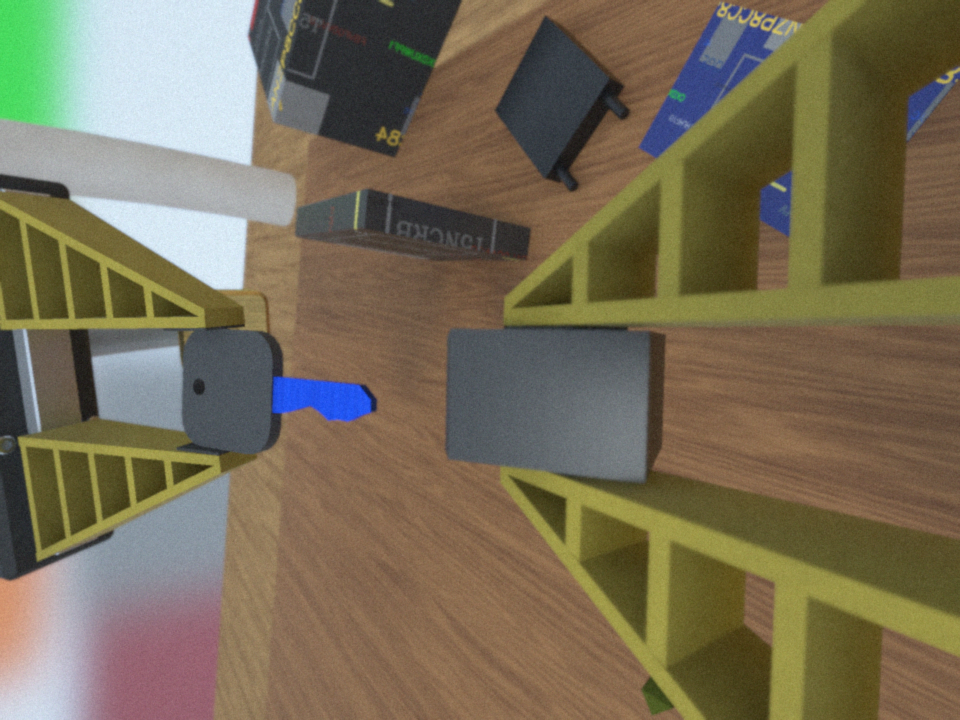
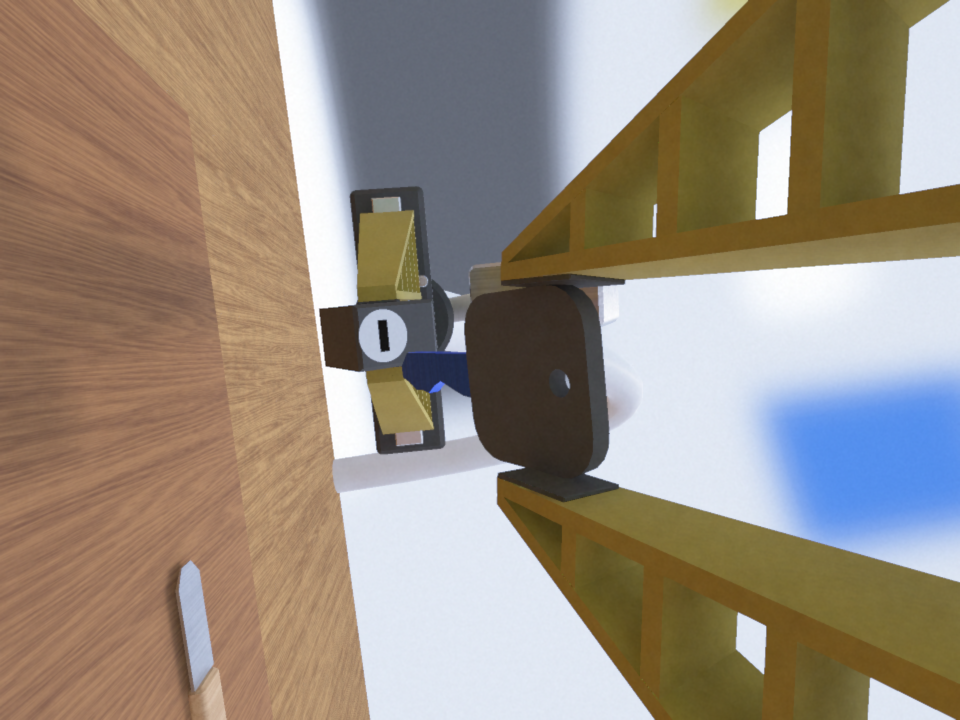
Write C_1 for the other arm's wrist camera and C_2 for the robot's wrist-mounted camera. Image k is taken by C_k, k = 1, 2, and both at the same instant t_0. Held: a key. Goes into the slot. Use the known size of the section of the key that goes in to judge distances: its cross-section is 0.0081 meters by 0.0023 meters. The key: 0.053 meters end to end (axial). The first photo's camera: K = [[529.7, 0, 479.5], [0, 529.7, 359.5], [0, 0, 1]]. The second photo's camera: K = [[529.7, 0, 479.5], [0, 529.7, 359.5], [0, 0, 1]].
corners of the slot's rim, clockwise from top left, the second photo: (377, 320), (386, 319), (390, 351), (380, 352)
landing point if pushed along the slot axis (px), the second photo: (353, 363)
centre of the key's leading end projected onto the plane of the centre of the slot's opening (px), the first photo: (508, 416)

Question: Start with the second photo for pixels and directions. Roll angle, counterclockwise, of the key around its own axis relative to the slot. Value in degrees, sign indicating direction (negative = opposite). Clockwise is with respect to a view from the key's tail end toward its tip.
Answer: 0

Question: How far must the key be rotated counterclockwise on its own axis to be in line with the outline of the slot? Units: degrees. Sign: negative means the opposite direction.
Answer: 0
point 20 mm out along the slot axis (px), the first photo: (386, 379)
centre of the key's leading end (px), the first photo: (373, 405)
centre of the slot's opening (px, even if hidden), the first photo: (489, 385)
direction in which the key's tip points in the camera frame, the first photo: [0.92, 0.06, -0.39]
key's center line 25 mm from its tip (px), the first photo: (278, 394)

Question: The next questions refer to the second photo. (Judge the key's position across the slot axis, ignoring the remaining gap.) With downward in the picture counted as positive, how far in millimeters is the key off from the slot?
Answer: +7.9 mm

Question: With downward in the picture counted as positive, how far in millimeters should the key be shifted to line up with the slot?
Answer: -7.9 mm
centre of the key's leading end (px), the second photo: (407, 370)
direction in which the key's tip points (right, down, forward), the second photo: [-0.59, -0.02, 0.81]
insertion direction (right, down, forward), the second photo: [-0.59, -0.05, 0.81]
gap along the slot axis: 28.9 mm

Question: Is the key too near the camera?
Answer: Yes

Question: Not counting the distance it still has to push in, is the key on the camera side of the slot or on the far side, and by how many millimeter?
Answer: On the camera side, 7.8 mm.
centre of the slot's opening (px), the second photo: (383, 335)

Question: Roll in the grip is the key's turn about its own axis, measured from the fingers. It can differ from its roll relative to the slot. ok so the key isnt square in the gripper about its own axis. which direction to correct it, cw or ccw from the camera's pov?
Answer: cw

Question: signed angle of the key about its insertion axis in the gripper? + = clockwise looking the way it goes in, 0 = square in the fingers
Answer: -7°

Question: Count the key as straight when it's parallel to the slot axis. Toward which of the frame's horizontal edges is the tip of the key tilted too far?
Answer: Toward the bottom edge

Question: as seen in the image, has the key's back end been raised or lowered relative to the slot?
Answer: it's been raised.
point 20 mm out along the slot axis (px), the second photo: (420, 336)
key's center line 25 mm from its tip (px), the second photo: (475, 375)
